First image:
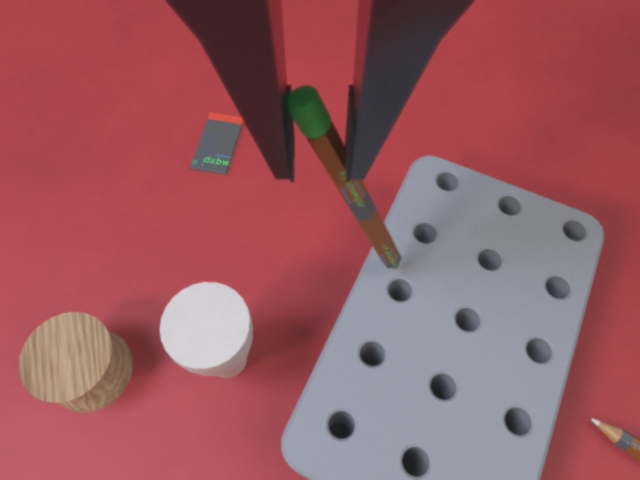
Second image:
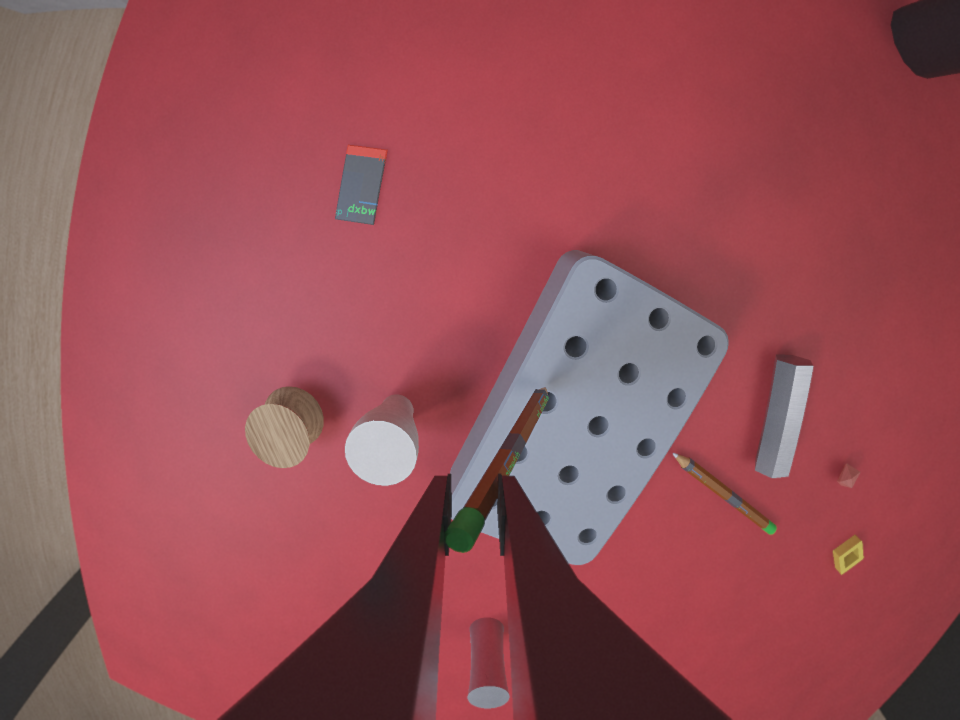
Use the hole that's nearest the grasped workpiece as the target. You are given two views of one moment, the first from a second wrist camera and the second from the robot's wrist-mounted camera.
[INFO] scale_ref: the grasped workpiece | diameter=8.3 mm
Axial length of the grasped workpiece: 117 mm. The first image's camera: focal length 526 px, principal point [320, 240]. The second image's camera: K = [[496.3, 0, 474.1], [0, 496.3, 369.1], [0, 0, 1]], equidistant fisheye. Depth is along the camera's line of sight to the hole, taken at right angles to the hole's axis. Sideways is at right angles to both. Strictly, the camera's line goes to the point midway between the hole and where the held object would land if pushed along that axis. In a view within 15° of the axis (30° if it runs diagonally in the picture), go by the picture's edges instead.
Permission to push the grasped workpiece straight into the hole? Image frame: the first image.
No. Swing the grasped workpiece's rear end 17 degrees to the right and 9 degrees further from the camera, pivoting on its leading end. Shift the grasped workpiece 0.40 cm to the right and 0.72 cm nearer to the camera. Then guide it straight in.
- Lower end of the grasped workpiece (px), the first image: [397, 269]
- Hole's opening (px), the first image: [400, 289]
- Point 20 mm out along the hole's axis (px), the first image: [407, 271]
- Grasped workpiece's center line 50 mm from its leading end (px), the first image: [369, 219]
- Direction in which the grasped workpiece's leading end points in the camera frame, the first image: [0.32, 0.39, 0.86]
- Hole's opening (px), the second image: [546, 402]
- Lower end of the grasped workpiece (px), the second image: [545, 387]
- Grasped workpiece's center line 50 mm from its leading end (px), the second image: [519, 433]
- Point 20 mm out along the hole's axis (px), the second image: [552, 418]
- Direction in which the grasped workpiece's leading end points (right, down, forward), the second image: [0.32, -0.31, 0.90]
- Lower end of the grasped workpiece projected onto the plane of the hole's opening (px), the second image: [544, 386]
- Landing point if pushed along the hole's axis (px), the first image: [396, 271]
